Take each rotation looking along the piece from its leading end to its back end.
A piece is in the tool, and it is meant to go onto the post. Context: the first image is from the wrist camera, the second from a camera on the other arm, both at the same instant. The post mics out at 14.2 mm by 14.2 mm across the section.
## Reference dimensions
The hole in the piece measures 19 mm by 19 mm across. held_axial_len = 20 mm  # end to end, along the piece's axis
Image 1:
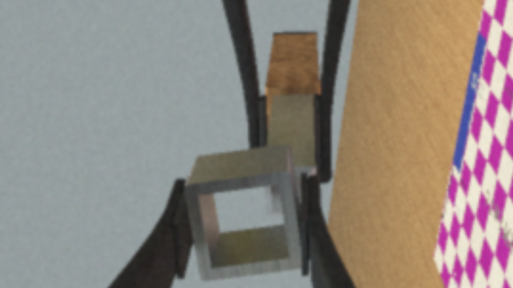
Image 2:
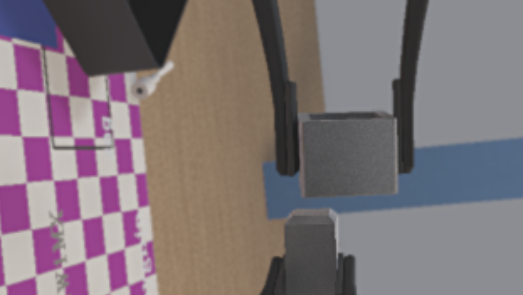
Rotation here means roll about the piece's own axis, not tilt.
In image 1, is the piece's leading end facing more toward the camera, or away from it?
away

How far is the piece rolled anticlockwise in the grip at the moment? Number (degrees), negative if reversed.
-7
